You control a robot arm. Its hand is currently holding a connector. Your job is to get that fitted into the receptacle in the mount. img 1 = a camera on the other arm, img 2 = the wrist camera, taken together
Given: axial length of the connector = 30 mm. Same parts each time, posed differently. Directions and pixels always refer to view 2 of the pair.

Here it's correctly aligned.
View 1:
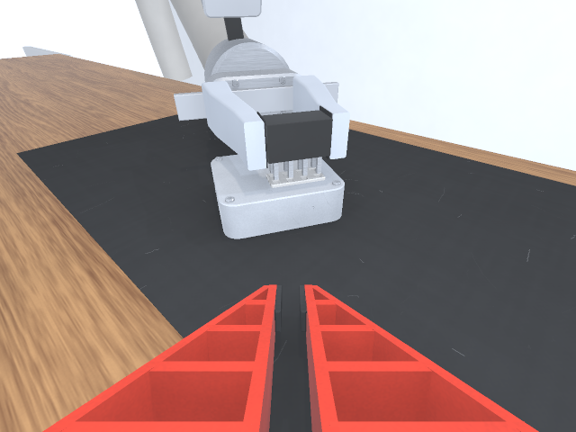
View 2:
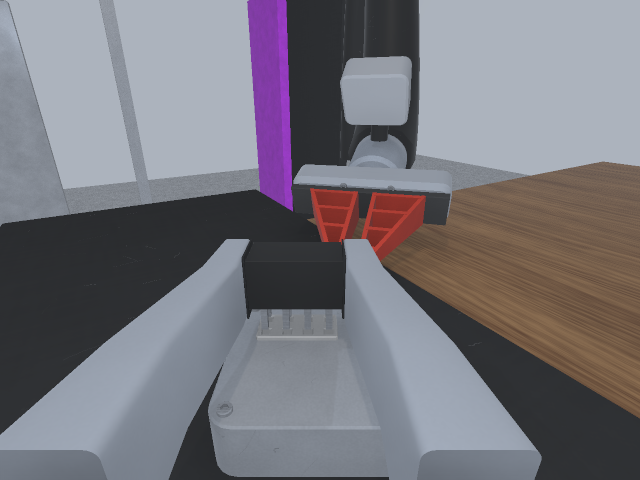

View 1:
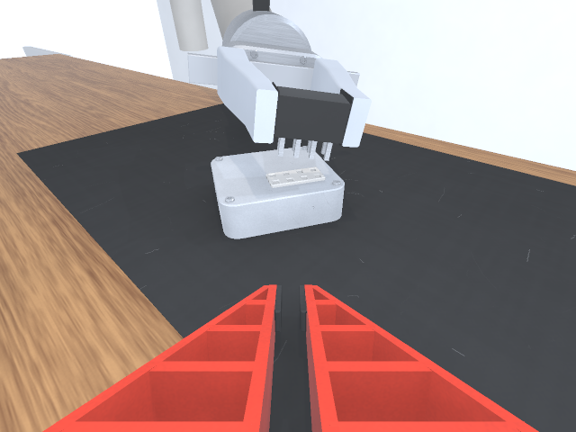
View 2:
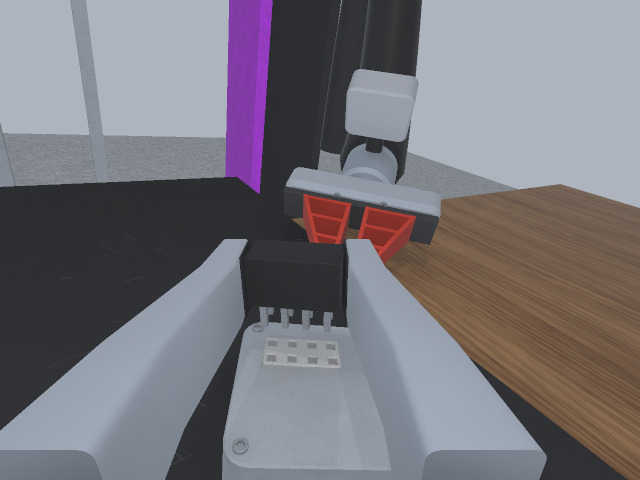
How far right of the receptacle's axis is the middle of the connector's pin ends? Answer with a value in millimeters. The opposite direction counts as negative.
-3.5
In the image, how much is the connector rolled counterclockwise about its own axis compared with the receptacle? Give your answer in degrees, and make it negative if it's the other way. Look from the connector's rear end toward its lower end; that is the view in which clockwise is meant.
-12.0
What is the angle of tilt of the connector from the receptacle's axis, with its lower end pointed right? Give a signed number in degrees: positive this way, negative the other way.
8.2
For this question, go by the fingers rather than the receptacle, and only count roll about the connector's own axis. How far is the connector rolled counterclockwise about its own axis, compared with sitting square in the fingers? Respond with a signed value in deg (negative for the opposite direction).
-8.0

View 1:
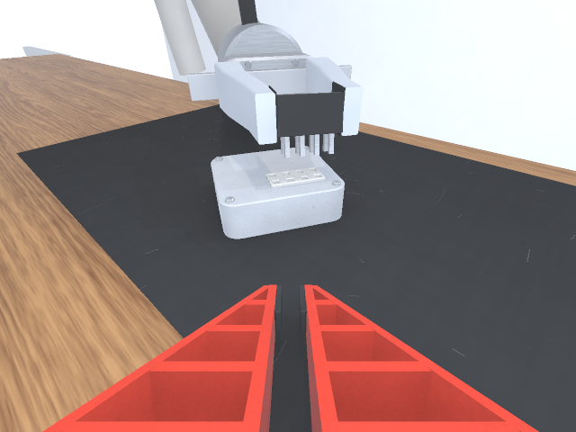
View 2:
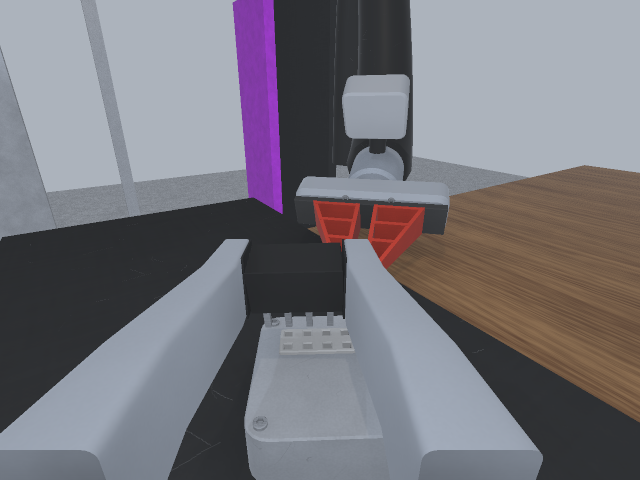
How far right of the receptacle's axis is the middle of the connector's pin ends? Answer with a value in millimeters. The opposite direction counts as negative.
-6.9
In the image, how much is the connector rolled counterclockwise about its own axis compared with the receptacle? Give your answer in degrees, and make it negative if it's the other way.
-2.2
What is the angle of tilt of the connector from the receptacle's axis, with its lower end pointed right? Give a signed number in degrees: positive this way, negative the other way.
2.1
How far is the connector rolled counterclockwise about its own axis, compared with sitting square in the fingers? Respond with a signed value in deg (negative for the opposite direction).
0.2

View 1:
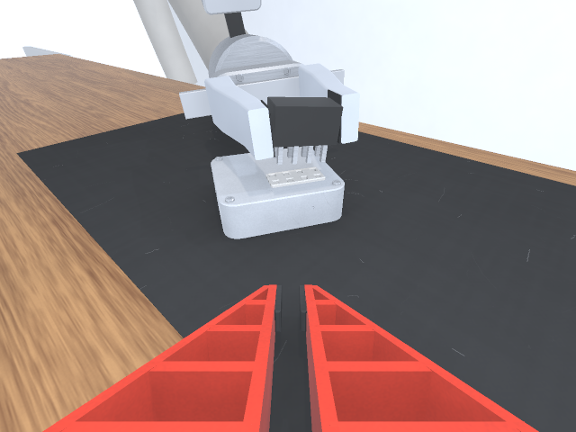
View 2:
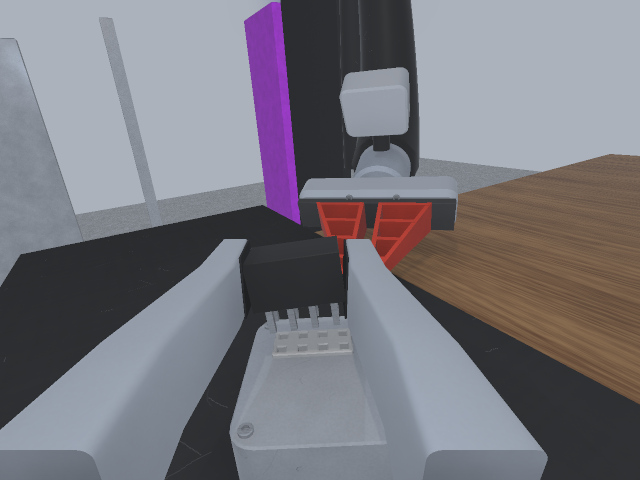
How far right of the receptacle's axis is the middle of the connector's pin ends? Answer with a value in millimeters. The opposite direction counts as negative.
-2.1
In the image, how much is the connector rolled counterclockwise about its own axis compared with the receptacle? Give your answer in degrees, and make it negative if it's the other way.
0.0
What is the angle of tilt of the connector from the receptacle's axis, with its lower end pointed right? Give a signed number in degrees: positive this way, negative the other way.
4.7
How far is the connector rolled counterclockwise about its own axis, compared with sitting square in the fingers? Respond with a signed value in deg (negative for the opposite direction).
-0.3
